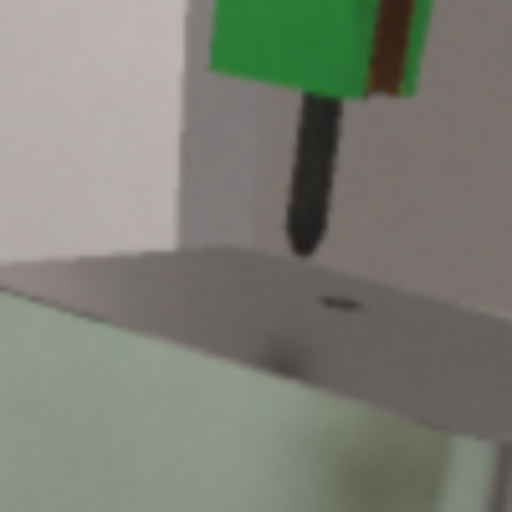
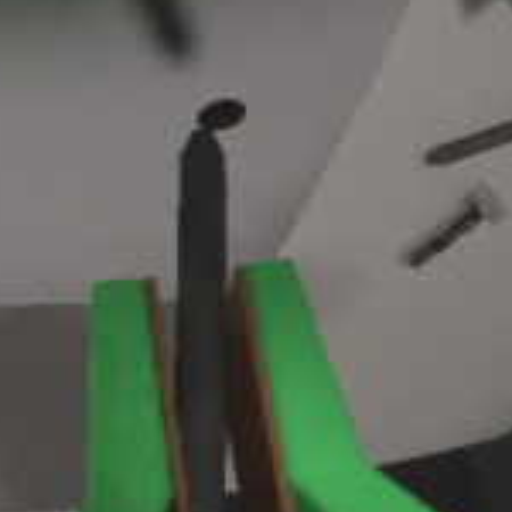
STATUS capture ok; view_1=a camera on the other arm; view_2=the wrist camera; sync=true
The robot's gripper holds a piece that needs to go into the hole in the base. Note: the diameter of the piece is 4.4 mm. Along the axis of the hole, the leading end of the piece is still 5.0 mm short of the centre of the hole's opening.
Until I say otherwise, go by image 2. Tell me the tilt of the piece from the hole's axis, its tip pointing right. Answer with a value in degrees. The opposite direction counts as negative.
+10.0

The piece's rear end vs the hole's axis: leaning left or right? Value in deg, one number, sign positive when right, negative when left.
-10.0

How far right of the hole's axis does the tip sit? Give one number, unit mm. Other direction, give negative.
-2.3

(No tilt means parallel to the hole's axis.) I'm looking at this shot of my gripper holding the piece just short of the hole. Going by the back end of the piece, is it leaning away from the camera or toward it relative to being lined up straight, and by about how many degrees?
Away from the camera, 1.7°

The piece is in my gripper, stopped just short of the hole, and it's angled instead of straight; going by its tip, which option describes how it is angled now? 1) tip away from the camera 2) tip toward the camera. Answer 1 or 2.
2

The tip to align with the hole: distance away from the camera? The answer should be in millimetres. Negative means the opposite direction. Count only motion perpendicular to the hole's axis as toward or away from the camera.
+4.6

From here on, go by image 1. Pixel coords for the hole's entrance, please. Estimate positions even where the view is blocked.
[341, 303]

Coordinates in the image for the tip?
[302, 254]

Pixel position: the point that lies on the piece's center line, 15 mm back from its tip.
[320, 121]

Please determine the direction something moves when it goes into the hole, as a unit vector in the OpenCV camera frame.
[-0.15, 0.97, 0.17]

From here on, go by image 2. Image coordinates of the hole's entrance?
[221, 115]

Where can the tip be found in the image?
[202, 134]

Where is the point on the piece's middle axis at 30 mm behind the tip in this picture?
[199, 441]

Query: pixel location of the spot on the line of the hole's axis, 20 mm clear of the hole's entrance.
[261, 286]

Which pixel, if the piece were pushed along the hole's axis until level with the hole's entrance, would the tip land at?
[192, 94]

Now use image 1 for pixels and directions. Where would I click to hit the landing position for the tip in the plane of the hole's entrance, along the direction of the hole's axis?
[295, 299]
